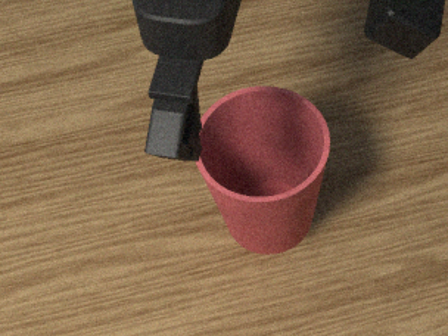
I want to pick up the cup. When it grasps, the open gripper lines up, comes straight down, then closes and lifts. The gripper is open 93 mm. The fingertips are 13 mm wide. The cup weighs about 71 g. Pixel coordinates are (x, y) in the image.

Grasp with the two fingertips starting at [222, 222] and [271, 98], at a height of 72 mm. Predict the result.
It's held firmly, and lifts cleanly.
